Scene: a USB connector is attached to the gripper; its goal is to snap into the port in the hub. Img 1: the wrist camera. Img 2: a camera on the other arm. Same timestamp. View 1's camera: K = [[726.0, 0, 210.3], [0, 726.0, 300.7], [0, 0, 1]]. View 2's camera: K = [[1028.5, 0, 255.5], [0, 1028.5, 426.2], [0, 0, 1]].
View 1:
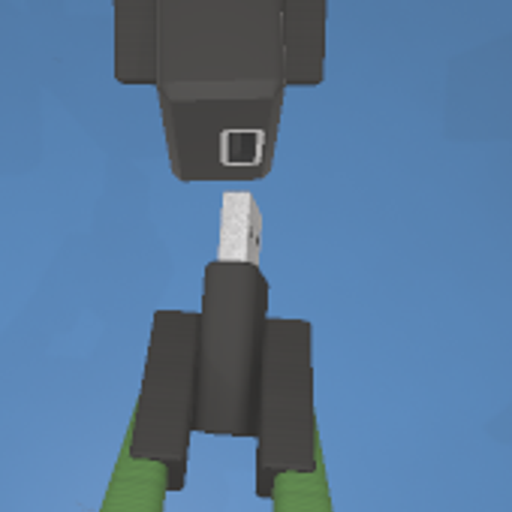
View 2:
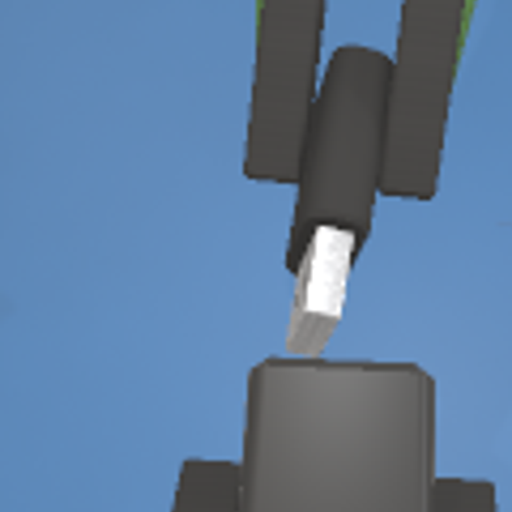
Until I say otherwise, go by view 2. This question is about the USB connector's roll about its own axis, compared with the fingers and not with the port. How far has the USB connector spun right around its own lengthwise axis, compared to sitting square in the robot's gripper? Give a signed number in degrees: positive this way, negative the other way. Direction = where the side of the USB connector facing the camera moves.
12
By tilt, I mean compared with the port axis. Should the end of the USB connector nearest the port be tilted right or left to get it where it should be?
right
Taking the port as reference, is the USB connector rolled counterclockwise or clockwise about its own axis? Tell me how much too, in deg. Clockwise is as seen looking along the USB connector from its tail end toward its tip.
Counterclockwise, 12 degrees
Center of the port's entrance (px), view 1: (242, 148)
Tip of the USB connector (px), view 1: (243, 204)
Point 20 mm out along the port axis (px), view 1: (245, 260)
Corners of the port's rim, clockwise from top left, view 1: (228, 132), (258, 131), (254, 162), (227, 162)
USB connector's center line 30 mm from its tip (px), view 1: (230, 383)
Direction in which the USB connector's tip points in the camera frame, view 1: [0.08, -0.98, 0.21]
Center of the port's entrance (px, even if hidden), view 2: (306, 421)
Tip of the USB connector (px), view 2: (311, 336)
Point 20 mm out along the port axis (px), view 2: (314, 275)
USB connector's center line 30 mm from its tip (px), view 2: (344, 137)
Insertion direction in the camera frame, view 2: [-0.07, 0.93, -0.37]
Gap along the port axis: 10.7 mm
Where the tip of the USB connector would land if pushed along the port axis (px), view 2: (307, 416)
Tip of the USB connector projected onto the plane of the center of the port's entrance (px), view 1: (241, 144)
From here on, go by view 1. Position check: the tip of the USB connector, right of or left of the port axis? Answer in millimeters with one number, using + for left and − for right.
0.0
